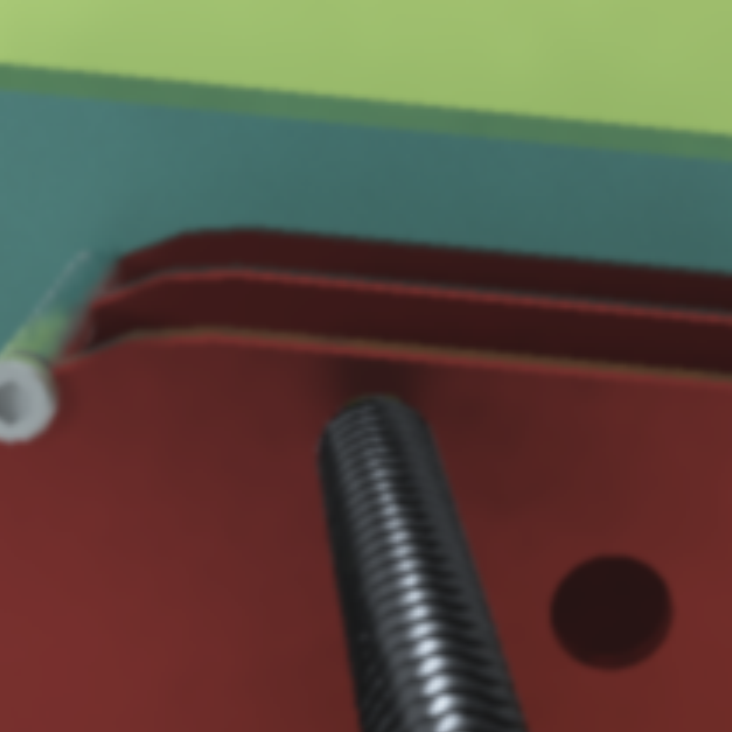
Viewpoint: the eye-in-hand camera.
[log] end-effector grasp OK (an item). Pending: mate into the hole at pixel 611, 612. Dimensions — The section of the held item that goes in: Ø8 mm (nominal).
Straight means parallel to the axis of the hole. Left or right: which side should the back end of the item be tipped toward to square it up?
Left
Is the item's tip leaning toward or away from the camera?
It's leaning toward the camera.
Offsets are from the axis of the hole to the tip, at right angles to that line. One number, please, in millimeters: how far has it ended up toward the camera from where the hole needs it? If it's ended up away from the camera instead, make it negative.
+18 mm
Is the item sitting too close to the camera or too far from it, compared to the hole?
Too close
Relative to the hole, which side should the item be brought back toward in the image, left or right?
Right
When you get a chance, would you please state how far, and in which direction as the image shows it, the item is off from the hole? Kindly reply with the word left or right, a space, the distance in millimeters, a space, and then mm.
left 14 mm
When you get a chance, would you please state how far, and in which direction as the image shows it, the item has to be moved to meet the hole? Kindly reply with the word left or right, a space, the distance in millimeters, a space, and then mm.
right 14 mm
